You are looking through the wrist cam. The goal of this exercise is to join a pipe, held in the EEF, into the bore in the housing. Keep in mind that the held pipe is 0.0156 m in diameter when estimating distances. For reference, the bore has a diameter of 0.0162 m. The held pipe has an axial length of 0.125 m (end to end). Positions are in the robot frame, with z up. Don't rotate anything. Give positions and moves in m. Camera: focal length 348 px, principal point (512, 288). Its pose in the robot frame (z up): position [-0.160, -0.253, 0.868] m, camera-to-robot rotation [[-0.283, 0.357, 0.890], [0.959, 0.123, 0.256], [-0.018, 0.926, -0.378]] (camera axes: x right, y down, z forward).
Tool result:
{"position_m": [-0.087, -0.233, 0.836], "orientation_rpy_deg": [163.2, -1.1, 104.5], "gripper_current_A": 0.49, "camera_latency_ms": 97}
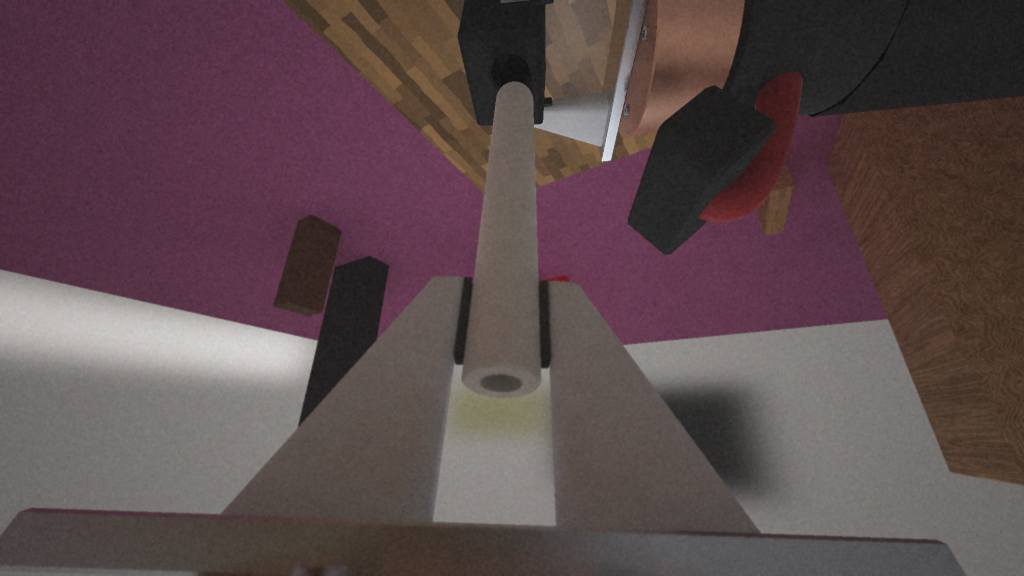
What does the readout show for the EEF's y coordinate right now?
-0.233 m
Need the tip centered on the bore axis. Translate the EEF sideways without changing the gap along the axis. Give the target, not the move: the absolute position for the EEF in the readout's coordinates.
[-0.091, -0.237, 0.836]
